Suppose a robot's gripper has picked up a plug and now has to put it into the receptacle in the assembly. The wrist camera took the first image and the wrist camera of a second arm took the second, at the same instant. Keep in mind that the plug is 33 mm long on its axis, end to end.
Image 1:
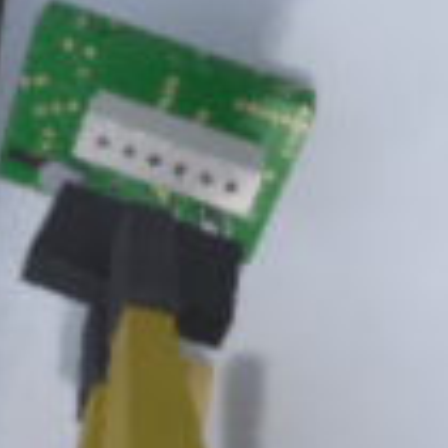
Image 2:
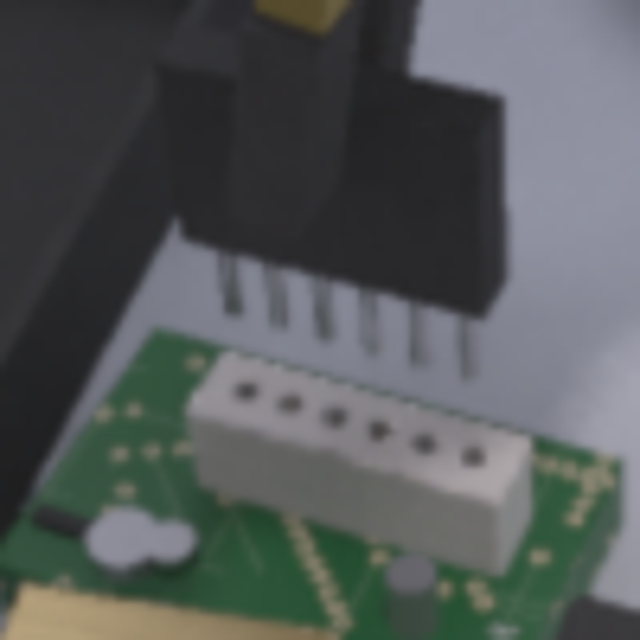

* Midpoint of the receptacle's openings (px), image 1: (167, 166)
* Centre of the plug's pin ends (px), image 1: (158, 194)
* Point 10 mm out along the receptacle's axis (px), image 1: (159, 191)
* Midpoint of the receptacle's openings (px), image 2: (357, 422)
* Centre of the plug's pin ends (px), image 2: (350, 342)
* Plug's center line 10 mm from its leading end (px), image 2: (343, 267)
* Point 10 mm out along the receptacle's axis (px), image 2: (351, 353)
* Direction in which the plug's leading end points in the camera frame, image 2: [0.06, 0.67, 0.74]
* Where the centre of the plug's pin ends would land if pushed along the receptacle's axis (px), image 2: (356, 421)
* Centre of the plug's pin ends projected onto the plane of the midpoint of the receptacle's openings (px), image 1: (167, 165)
